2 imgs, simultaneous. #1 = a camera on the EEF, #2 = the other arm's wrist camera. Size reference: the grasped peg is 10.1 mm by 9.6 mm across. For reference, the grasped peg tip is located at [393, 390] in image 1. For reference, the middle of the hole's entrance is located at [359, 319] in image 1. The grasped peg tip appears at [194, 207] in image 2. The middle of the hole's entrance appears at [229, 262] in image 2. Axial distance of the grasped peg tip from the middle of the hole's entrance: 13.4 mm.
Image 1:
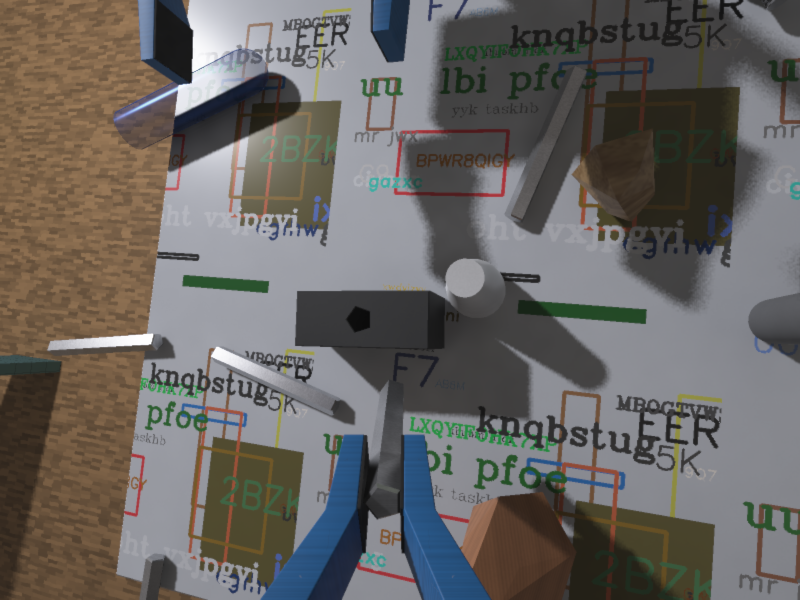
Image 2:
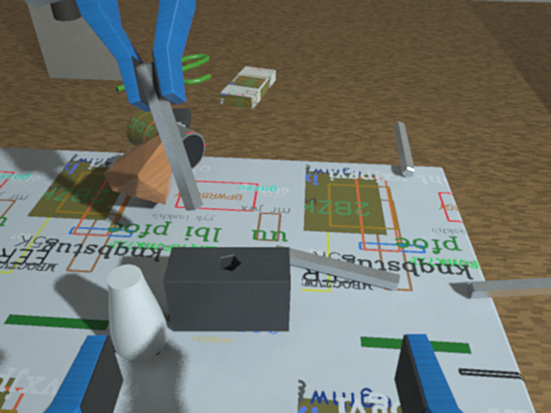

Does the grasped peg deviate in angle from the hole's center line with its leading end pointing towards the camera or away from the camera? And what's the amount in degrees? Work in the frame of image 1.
13° away
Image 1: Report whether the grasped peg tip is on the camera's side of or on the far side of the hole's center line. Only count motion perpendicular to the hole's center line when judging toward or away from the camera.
camera's side
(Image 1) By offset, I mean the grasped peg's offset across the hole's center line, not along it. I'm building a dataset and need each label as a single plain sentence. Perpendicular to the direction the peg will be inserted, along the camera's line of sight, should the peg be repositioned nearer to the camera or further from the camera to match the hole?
It should be repositioned further from the camera.
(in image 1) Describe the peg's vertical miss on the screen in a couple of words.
Too far down
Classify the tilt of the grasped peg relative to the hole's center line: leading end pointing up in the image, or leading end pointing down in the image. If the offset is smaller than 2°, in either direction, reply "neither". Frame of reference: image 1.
up
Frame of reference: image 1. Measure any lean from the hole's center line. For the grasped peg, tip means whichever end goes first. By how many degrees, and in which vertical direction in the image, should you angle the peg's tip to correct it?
16° down
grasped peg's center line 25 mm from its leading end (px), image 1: [391, 415]
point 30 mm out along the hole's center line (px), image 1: [333, 316]
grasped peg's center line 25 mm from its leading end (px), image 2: [180, 165]
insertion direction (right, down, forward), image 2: [-0.01, 0.79, 0.62]
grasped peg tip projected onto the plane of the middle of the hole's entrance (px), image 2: [196, 225]
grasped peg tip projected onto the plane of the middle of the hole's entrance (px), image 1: [401, 387]
